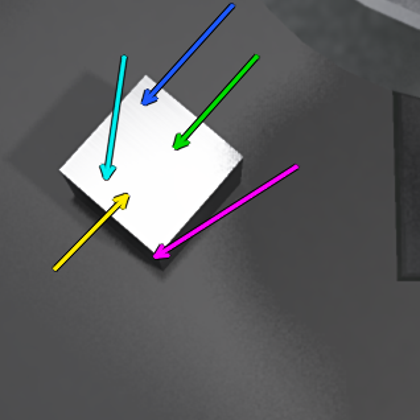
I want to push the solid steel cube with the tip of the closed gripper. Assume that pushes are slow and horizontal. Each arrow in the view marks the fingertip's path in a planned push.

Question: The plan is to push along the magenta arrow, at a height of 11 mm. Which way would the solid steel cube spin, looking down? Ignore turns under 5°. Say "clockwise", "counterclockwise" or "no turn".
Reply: clockwise
